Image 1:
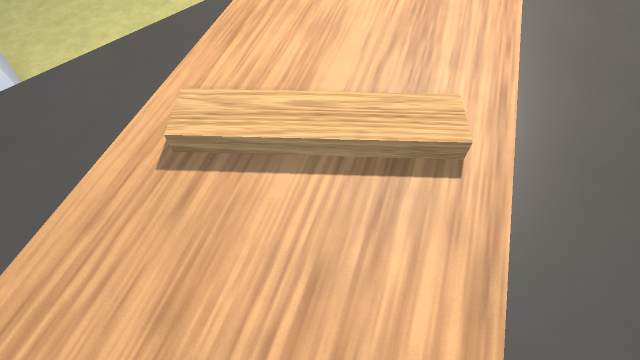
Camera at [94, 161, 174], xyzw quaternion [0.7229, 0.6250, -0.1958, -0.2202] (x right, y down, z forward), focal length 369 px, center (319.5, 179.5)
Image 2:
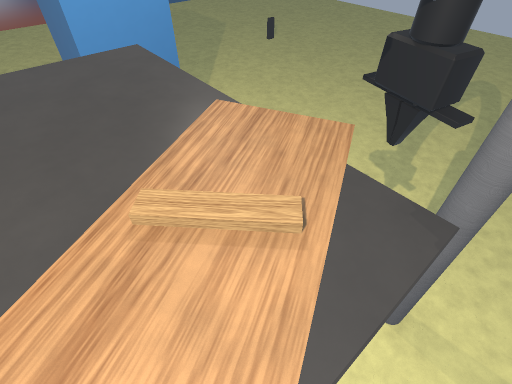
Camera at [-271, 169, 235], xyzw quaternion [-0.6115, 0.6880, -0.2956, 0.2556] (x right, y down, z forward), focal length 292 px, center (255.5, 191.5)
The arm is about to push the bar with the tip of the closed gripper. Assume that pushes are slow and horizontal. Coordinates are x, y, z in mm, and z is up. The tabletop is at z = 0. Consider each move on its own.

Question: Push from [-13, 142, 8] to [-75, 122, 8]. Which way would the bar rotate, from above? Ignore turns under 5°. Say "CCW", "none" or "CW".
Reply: CW

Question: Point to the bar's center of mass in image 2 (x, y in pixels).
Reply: [218, 210]

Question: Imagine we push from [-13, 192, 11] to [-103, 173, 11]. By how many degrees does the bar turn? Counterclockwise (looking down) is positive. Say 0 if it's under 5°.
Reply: 33

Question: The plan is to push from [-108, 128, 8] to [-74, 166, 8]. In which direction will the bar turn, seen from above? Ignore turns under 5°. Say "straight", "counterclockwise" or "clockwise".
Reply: counterclockwise

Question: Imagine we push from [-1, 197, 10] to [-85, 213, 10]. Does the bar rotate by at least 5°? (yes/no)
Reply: yes

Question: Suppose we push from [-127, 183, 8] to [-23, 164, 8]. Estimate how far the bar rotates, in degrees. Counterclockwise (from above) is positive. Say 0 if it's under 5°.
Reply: 39

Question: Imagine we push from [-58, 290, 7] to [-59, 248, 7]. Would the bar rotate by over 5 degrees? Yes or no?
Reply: No

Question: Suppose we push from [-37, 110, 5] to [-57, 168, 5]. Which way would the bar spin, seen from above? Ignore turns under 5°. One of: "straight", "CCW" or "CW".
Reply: CW
